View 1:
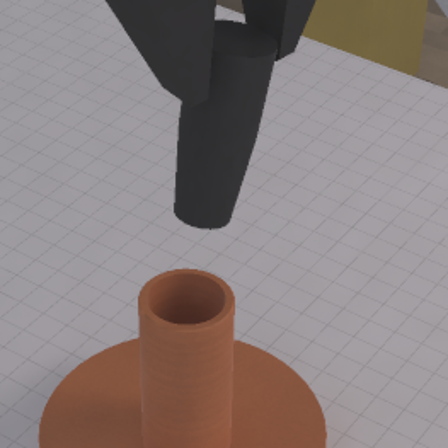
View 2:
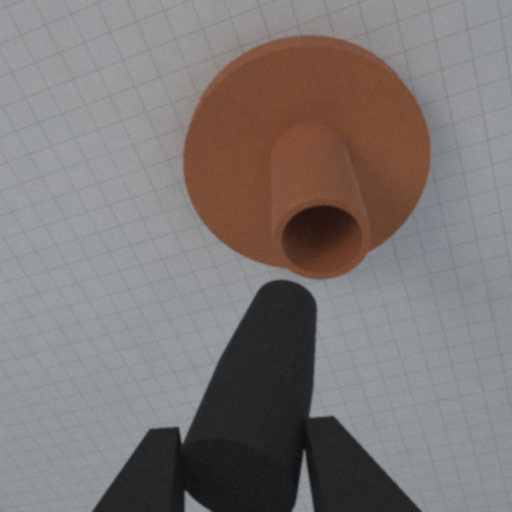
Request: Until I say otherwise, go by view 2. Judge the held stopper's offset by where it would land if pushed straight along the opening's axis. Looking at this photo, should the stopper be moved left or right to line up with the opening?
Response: It should be moved right.
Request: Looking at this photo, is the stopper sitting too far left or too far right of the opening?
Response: It's sitting too far left.
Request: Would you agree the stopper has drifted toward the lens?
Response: No
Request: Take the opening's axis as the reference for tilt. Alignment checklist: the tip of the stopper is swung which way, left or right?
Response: right
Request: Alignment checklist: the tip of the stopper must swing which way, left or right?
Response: left
